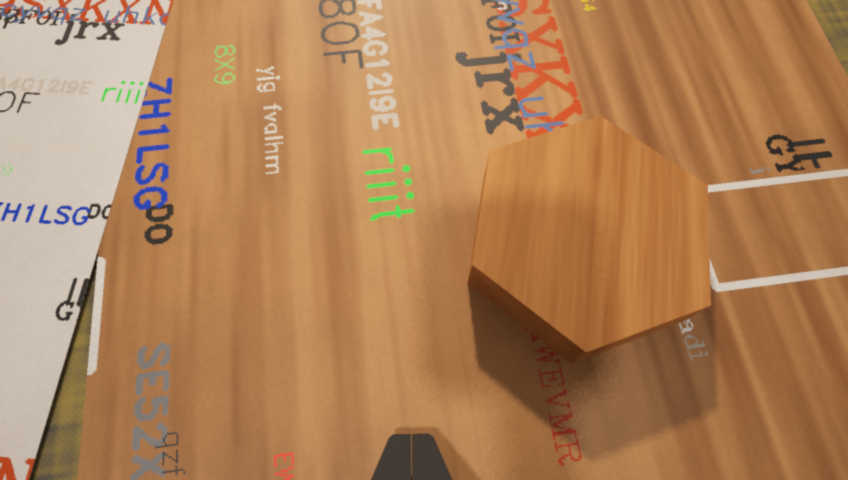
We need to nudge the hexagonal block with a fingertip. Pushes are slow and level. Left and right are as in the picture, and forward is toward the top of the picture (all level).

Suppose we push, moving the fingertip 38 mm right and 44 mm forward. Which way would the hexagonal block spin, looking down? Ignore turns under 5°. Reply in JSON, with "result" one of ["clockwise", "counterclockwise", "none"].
{"result": "none"}

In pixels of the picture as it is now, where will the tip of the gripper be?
[575, 246]
